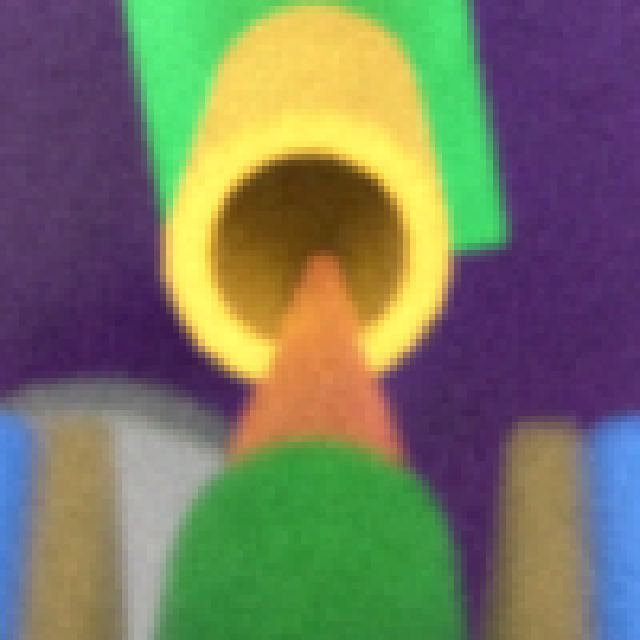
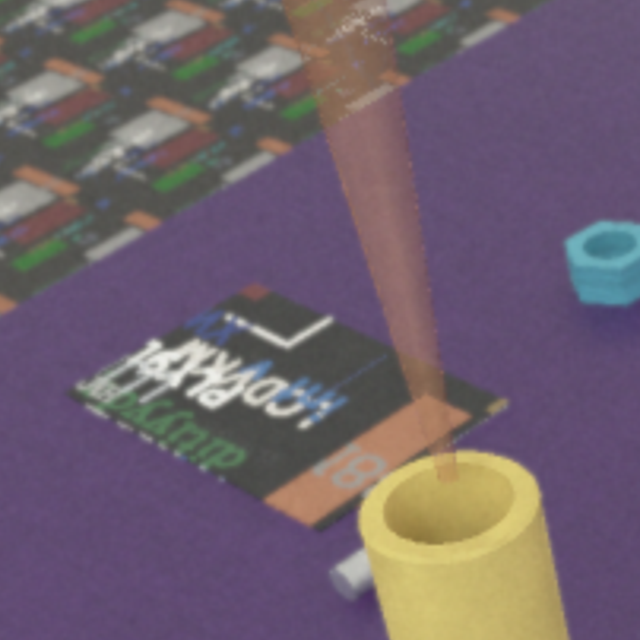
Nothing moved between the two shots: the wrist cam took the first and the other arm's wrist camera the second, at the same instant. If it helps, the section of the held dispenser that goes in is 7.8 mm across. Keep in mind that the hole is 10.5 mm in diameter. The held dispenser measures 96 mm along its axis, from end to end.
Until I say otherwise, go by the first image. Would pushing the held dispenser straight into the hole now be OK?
Yes. It's lined up and straight, so guide it straight in.
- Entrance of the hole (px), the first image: (309, 251)
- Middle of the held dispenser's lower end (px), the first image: (322, 270)
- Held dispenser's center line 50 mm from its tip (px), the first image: (311, 568)
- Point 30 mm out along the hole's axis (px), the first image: (302, 391)
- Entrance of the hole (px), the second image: (448, 502)
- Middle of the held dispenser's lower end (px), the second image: (448, 477)
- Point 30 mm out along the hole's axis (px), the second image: (369, 170)
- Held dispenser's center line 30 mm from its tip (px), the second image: (367, 135)
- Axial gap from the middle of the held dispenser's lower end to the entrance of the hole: 2.9 mm
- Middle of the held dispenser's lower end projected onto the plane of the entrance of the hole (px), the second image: (455, 506)
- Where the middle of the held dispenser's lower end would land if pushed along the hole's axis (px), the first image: (322, 259)
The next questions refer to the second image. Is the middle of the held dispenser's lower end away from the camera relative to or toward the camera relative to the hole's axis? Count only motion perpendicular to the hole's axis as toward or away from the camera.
Toward
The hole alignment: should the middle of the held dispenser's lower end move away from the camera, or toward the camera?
Away
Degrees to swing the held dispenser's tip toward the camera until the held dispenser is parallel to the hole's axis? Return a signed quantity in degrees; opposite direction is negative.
0
